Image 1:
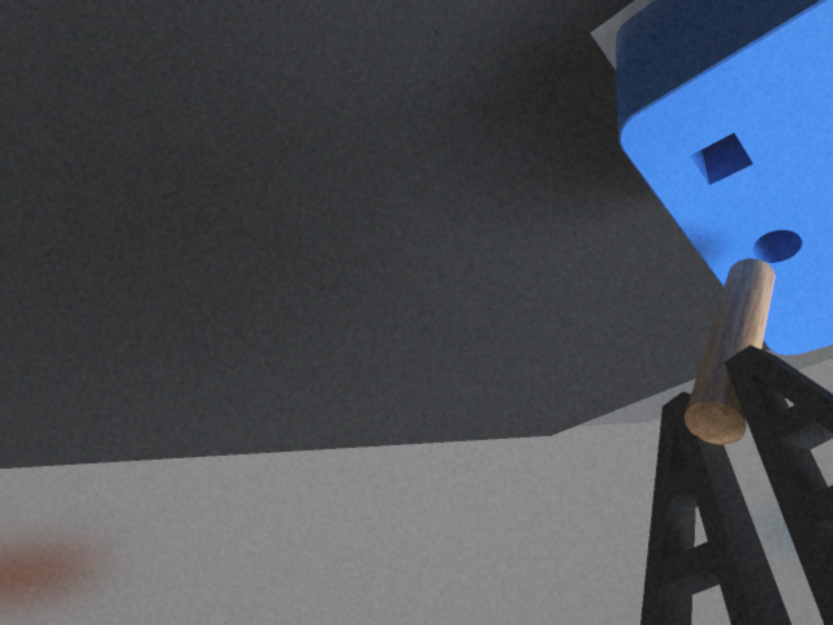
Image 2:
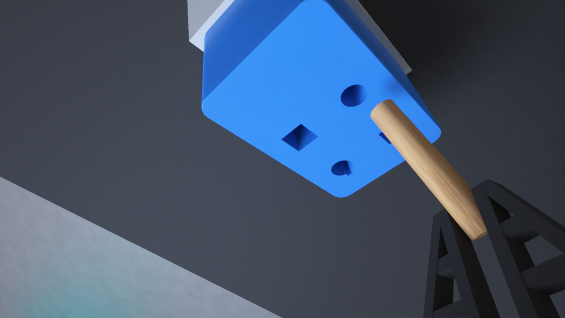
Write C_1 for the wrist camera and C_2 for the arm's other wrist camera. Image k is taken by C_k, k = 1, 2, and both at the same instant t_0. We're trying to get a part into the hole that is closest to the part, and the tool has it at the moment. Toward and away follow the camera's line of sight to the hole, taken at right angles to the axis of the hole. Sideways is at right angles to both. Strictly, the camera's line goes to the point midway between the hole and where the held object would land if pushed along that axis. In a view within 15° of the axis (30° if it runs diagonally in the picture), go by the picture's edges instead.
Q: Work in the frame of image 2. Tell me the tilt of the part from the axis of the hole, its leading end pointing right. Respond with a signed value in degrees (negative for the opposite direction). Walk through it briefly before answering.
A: Leading end at (381, 109)
30 mm back along its center line: (458, 198)
If it were straight, that would be at (427, 198)
The difference has a component of 30.6 px right
At about 4.86 px/mm, that's 30.6 / 4.86 = 6.3 mm
Its back end leans asin(6.3 / 30) = 12° that way, so its leading end points left
=> -12

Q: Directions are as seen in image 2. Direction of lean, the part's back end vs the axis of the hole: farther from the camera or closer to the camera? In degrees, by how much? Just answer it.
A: 17° farther
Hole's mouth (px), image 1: (777, 246)
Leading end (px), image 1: (750, 276)
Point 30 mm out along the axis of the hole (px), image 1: (817, 378)
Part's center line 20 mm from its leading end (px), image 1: (734, 341)
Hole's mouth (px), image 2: (353, 96)
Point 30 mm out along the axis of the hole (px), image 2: (389, 174)
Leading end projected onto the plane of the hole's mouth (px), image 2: (372, 91)
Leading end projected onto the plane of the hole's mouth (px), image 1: (743, 246)
